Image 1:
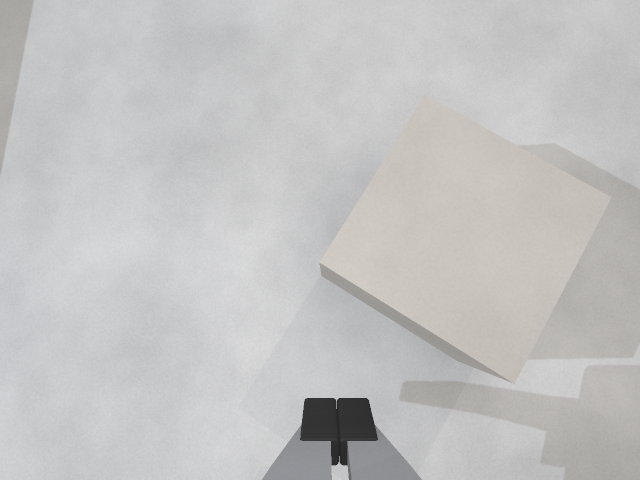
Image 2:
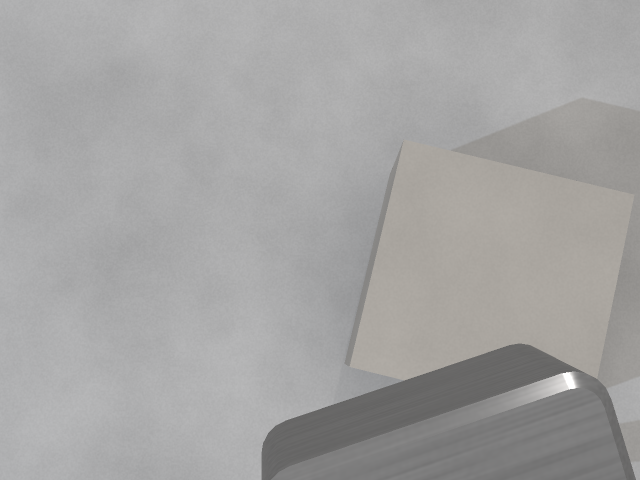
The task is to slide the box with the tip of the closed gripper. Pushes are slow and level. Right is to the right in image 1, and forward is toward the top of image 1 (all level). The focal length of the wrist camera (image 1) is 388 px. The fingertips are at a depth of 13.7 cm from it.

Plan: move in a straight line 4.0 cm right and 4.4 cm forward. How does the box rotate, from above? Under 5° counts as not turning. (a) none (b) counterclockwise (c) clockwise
b
